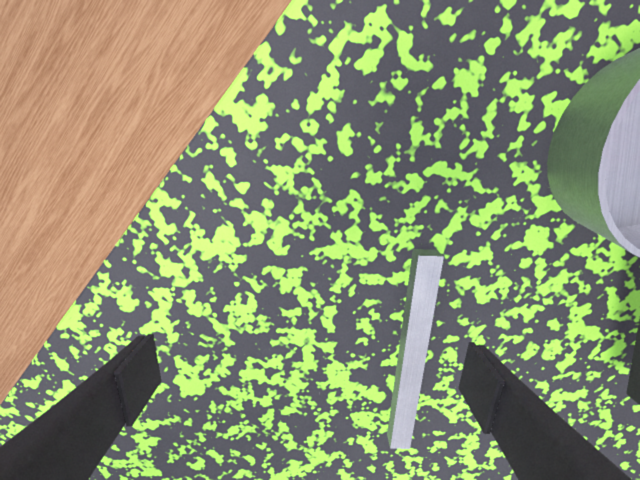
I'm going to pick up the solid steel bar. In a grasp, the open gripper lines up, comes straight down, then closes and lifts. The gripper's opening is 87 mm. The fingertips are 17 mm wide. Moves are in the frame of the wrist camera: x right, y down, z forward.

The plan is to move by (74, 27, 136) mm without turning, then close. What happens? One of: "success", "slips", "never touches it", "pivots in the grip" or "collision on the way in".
success

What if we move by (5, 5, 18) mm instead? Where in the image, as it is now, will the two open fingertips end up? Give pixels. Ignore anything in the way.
(201, 351) and (451, 358)

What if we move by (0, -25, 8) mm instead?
(172, 266) and (450, 274)

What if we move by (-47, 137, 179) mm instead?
(214, 432) and (313, 434)

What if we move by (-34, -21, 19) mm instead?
(88, 274) and (338, 281)
